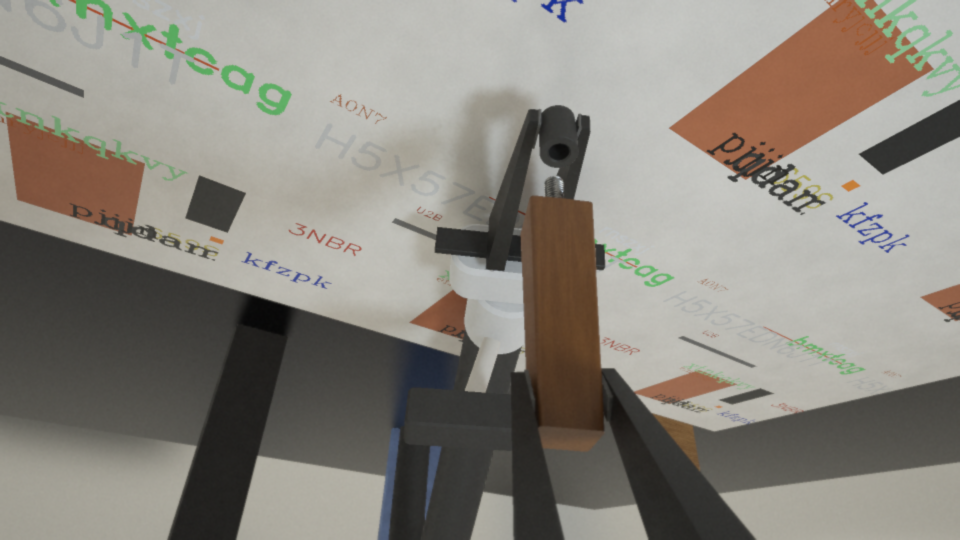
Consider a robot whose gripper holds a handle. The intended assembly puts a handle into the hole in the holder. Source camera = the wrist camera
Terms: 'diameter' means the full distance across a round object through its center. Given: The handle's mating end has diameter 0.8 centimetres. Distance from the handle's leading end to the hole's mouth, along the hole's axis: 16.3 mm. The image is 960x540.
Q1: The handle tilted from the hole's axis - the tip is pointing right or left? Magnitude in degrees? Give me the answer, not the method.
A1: right, 0.8 degrees
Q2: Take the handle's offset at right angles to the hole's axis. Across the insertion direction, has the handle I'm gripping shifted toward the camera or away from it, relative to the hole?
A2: It has shifted away from the camera.
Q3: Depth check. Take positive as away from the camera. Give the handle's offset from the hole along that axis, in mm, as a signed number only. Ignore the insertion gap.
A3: +2
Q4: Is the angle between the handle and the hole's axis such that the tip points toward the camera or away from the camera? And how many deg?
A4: toward, 4.4 degrees
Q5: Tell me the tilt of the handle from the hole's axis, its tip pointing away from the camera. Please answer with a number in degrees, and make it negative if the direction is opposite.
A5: -4.4
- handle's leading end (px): (553, 182)
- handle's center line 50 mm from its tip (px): (558, 280)
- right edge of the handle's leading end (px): (563, 181)
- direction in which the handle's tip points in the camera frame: [0.05, -0.81, 0.59]
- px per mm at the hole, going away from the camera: 1.9
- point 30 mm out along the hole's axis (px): (562, 199)
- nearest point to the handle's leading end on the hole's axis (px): (561, 177)
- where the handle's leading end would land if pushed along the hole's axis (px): (552, 157)
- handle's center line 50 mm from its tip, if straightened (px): (559, 274)
